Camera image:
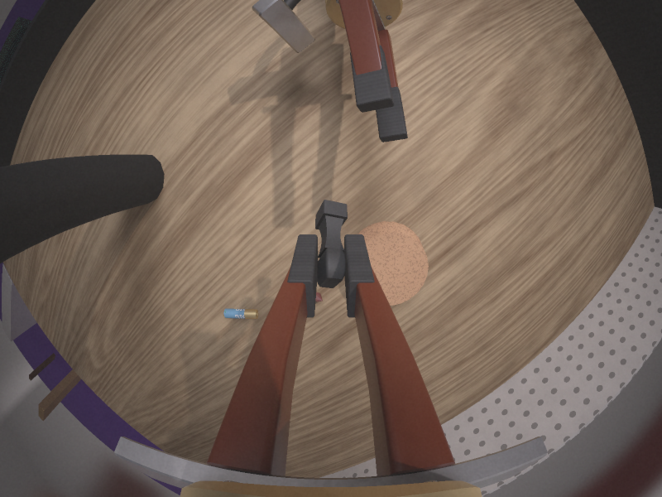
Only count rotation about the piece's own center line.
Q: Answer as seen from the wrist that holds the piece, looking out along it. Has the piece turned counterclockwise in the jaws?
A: No
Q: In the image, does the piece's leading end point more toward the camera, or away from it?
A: Away
